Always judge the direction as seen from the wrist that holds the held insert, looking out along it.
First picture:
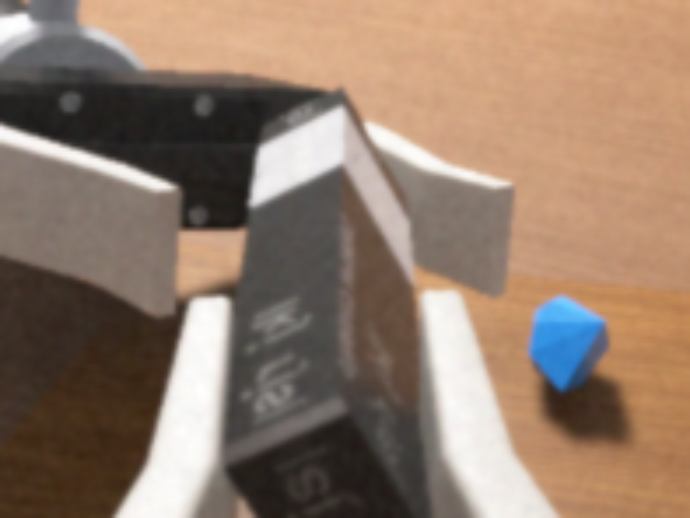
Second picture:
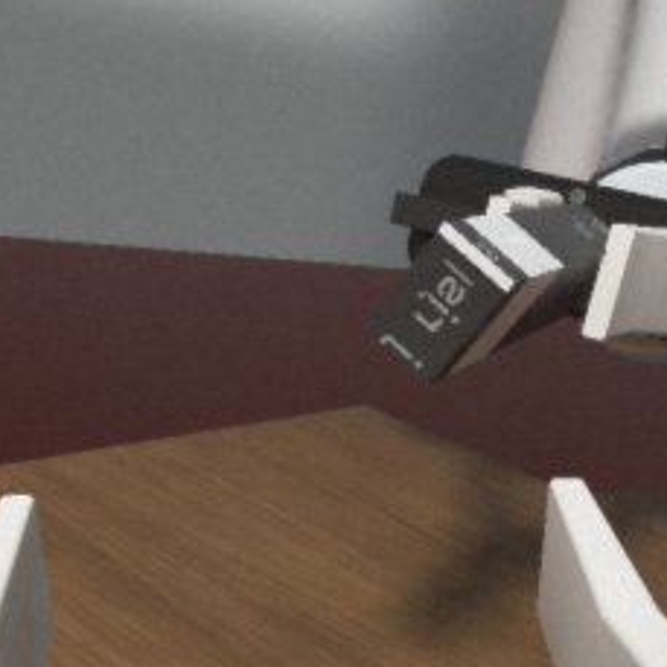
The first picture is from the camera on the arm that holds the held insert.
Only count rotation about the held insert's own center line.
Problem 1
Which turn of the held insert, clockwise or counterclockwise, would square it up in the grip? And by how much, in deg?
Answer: 27° clockwise
